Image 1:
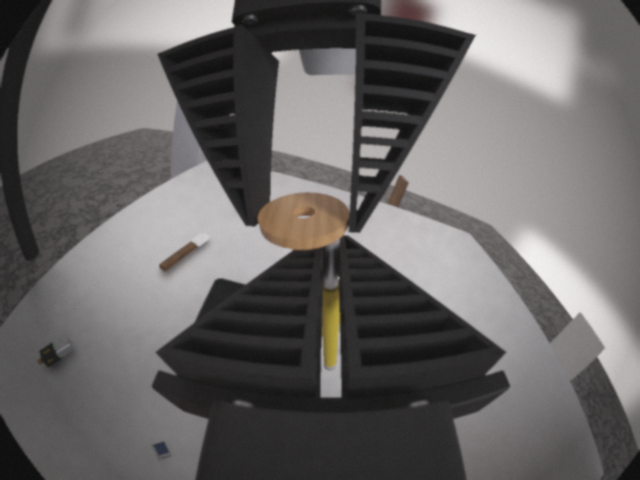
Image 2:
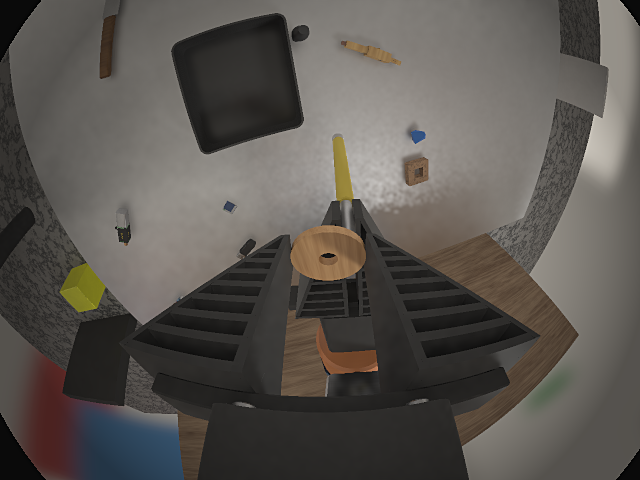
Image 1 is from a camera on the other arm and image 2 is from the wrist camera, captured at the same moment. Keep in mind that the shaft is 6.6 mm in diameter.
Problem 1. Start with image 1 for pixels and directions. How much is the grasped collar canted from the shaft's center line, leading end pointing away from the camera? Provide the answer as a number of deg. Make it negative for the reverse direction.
0
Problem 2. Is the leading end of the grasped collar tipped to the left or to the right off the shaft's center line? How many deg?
0 degrees
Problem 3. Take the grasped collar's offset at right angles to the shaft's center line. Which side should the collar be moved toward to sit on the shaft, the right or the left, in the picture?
right
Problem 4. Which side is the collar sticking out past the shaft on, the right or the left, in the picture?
left
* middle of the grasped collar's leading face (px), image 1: (304, 221)
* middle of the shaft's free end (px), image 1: (331, 239)
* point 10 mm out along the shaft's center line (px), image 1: (331, 218)
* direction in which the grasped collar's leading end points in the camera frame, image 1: [-0.01, 0.80, 0.60]
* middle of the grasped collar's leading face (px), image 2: (328, 252)
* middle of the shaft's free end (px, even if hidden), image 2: (349, 237)
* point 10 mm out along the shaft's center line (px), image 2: (350, 253)
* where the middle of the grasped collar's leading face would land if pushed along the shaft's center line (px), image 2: (328, 238)
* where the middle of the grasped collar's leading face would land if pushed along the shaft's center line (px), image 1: (305, 239)
